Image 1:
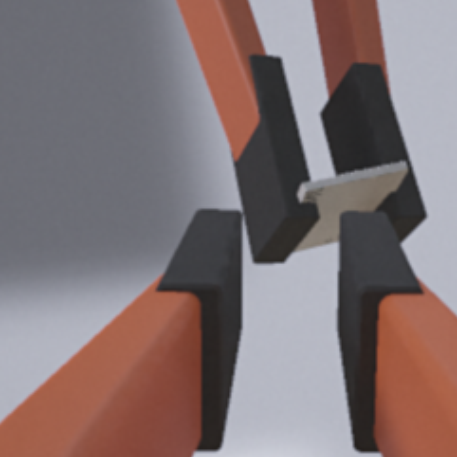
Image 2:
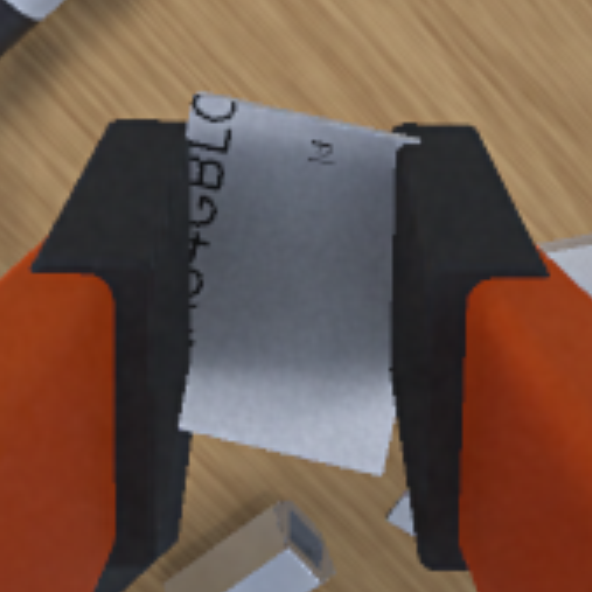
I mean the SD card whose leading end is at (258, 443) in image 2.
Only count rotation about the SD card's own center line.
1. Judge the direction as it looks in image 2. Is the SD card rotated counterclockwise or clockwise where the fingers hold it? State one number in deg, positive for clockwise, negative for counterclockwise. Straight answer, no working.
8
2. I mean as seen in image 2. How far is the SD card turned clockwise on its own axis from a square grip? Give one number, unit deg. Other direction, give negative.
8
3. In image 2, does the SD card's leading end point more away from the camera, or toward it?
Away
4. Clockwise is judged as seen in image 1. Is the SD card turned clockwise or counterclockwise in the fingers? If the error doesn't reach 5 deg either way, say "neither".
Counterclockwise
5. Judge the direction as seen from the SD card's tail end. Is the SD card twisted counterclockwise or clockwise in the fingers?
Clockwise
